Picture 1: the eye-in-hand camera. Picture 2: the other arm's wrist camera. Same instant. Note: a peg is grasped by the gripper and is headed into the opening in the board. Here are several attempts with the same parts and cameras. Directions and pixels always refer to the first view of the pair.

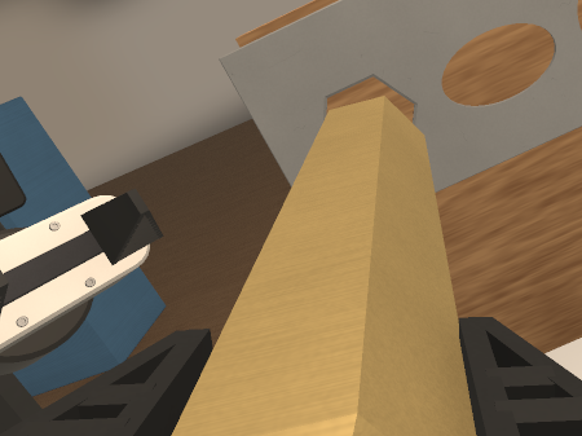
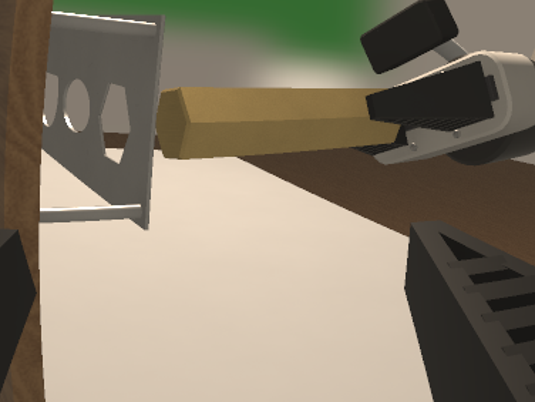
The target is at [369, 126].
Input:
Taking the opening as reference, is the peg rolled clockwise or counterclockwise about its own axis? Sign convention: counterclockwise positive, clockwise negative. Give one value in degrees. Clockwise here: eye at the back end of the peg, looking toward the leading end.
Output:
-10
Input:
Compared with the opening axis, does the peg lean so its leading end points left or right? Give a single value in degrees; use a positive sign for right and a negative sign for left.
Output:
3

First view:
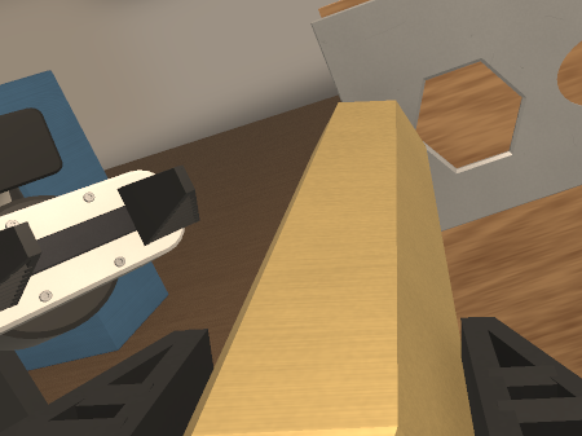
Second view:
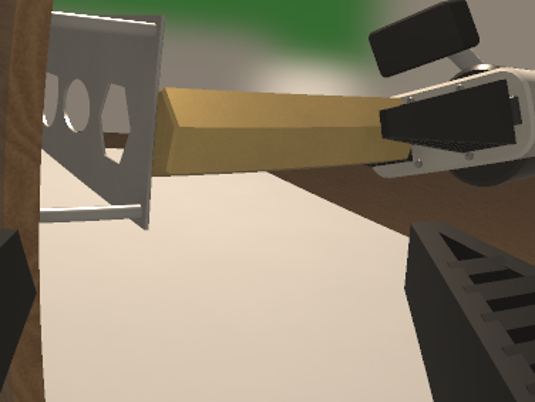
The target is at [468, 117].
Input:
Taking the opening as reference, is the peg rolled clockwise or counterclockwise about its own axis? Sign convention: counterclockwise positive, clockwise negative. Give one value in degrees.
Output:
-17
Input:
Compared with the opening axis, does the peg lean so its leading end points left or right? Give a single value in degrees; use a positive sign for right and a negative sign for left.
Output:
0

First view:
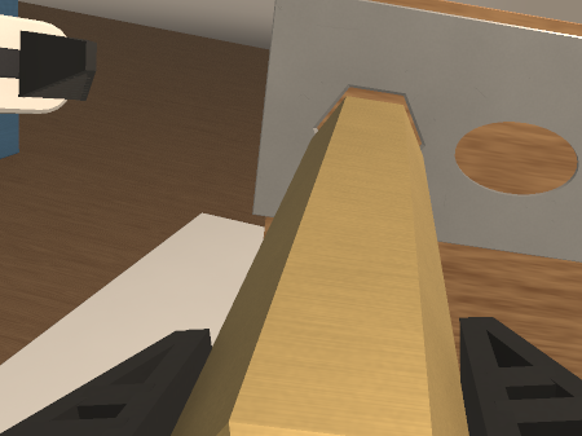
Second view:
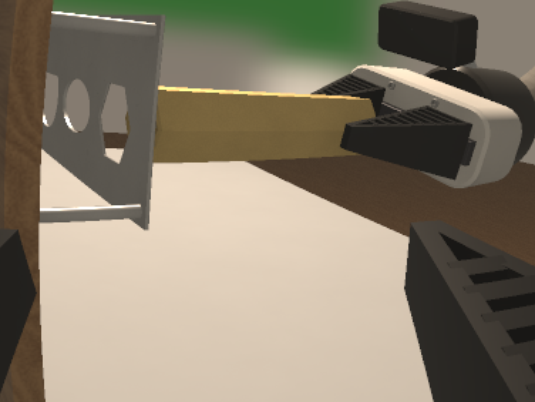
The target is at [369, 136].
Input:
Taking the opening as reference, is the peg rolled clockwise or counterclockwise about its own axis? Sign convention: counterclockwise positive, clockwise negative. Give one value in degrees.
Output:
0
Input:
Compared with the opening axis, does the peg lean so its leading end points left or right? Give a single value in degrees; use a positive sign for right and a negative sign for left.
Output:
0
